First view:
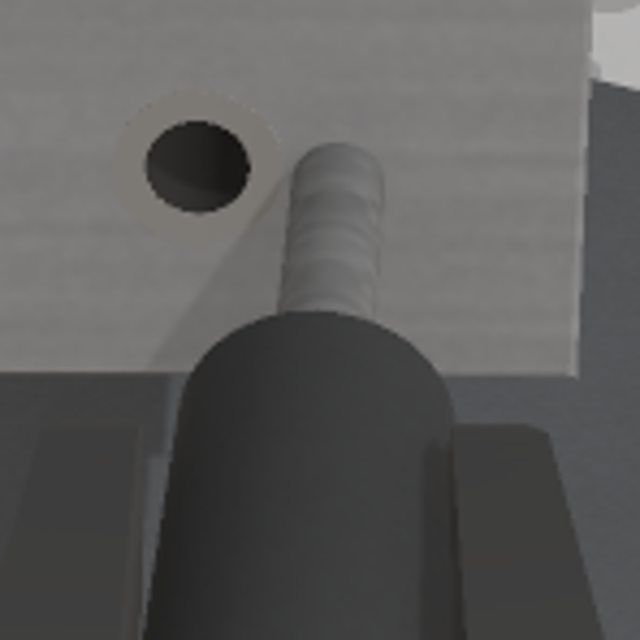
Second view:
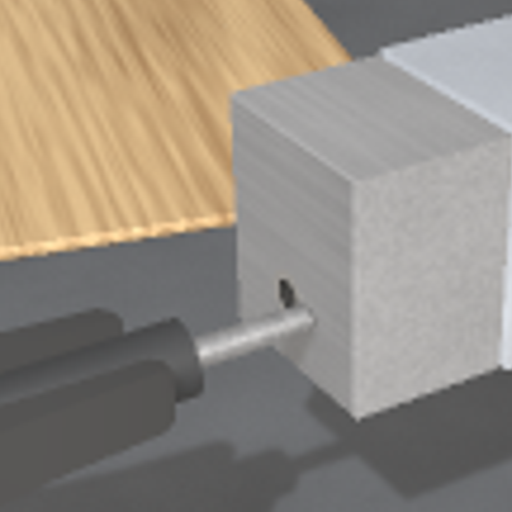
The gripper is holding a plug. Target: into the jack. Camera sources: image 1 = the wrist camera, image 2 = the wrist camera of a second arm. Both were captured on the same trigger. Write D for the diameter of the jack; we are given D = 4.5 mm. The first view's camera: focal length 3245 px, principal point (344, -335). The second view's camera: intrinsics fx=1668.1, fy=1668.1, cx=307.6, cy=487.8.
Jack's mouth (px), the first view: (197, 167)
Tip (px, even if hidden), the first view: (339, 175)
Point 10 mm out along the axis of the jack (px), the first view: (189, 291)
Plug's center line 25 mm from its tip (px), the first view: (306, 546)
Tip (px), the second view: (309, 316)
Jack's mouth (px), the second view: (287, 295)
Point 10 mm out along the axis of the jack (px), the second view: (222, 316)
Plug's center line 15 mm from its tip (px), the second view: (206, 350)
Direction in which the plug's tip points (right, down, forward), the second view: [0.88, -0.32, 0.35]
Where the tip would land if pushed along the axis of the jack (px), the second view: (311, 316)
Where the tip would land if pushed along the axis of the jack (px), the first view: (339, 173)
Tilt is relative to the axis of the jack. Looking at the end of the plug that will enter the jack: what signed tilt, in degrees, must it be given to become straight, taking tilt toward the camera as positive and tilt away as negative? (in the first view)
-2.1°
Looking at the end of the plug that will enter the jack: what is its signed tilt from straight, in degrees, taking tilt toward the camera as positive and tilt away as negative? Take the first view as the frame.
2.1°
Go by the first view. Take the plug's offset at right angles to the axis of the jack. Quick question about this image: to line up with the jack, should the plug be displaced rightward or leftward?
It should be displaced leftward.
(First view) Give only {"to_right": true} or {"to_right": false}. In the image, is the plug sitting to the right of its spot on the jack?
{"to_right": true}
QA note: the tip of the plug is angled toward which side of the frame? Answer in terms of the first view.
Right
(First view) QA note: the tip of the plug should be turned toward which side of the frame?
Left
